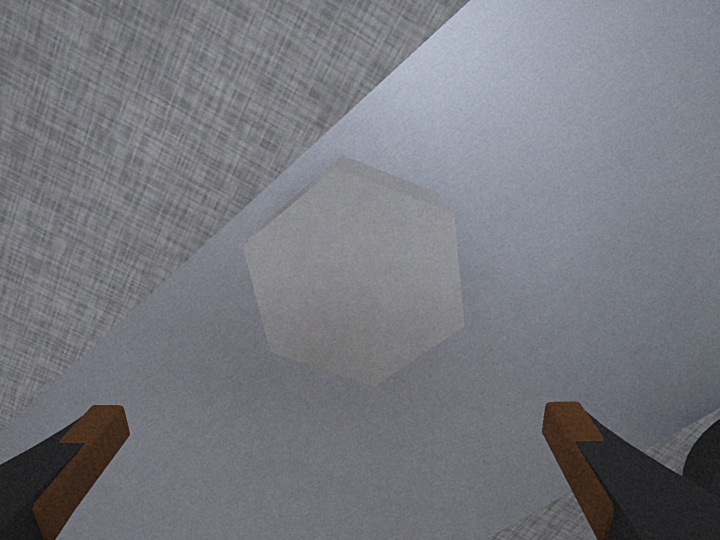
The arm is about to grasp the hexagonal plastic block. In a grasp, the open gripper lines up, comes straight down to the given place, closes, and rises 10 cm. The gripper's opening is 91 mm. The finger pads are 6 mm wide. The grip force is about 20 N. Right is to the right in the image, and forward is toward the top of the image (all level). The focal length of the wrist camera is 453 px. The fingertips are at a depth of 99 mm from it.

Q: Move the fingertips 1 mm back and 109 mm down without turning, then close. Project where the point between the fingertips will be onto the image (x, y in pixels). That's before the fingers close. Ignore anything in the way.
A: (353, 261)

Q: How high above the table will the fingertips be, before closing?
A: 9 mm

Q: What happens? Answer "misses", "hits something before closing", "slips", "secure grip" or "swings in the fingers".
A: secure grip
